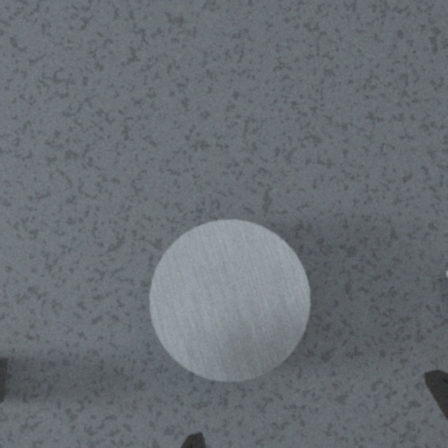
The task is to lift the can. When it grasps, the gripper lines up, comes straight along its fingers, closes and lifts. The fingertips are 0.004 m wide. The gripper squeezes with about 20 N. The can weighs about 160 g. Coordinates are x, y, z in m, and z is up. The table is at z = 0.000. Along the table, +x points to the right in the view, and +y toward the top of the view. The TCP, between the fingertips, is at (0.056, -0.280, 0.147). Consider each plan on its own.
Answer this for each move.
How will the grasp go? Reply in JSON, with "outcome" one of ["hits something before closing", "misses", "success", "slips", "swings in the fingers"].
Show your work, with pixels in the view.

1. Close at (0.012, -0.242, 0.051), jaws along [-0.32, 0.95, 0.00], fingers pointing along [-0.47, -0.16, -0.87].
Open fingertips: (171, 216) and (217, 353)
Their height above the table: 0.051 m
Way in: clear.
Between the pads: nothing. They close 0.018 m short of it.
Answer: {"outcome": "misses"}

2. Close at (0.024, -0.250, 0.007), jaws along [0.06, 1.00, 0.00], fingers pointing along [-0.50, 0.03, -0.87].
Open fingertips: (215, 358) and (222, 233)
Their height above the table: 0.007 m
Way in: a finger hits the can at (256, 225).
Answer: {"outcome": "hits something before closing"}
